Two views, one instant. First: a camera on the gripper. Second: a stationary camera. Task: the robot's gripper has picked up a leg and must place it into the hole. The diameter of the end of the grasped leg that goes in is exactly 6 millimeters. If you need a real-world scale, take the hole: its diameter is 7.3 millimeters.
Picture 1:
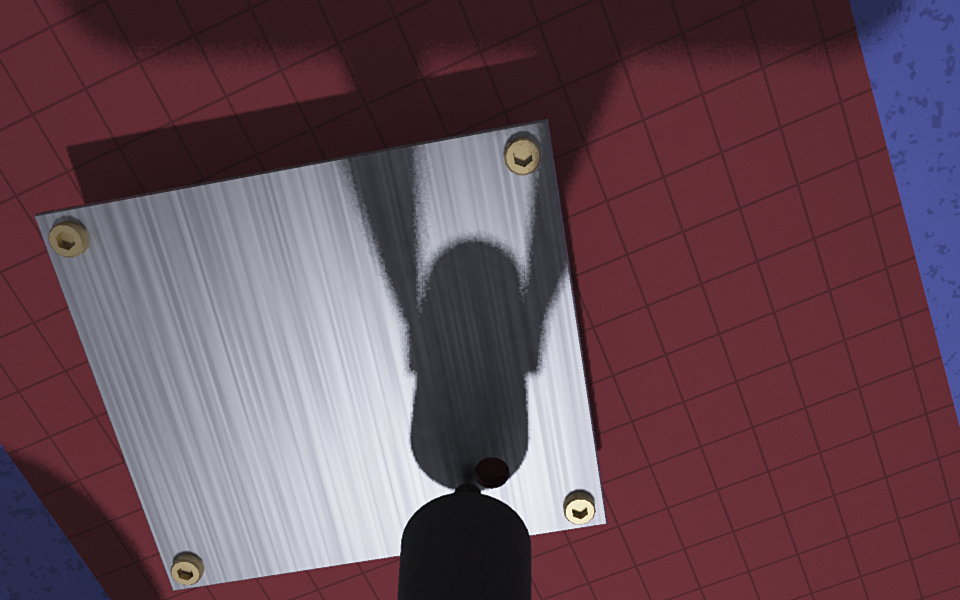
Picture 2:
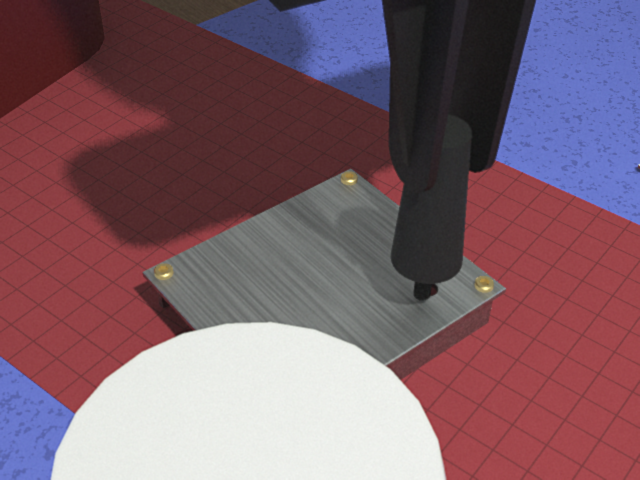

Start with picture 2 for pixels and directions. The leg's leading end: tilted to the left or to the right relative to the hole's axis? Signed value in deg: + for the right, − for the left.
0
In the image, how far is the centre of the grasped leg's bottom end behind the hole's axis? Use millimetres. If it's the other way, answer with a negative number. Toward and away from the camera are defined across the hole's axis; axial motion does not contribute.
-5.8
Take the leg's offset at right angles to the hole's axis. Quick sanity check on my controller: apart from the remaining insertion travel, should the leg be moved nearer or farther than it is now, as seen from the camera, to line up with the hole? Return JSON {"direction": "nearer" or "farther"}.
{"direction": "farther"}
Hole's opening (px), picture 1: (491, 473)
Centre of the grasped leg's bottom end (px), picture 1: (467, 495)
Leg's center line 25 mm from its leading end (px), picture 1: (465, 577)
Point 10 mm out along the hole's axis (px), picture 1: (492, 500)
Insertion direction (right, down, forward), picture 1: [0.00, -0.29, 0.96]
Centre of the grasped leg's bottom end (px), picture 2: (421, 294)
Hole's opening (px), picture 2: (427, 288)
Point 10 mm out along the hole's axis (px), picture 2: (430, 268)
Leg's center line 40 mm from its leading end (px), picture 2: (433, 205)
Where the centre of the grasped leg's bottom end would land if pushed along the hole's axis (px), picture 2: (421, 300)
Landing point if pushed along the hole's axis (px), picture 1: (467, 488)
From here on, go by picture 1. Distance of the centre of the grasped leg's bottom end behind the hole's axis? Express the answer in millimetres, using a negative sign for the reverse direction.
3.5
